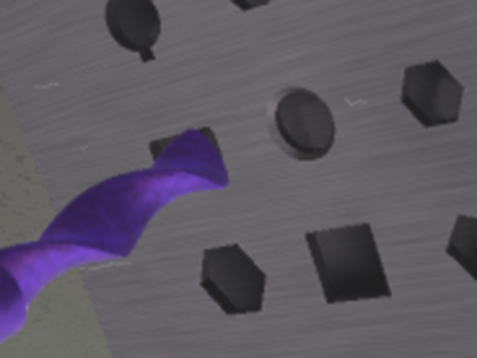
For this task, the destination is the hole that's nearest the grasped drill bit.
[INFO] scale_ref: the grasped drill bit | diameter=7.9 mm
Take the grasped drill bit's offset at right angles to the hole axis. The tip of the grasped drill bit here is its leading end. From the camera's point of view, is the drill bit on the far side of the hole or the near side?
The near side
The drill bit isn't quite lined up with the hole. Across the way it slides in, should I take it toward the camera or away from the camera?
away
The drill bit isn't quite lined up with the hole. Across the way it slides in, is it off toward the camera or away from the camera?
toward
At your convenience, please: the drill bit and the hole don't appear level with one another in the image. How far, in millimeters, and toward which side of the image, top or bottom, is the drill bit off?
Toward the top, 3 mm
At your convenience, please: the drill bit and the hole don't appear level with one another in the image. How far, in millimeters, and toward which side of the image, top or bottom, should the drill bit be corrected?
Toward the bottom, 3 mm
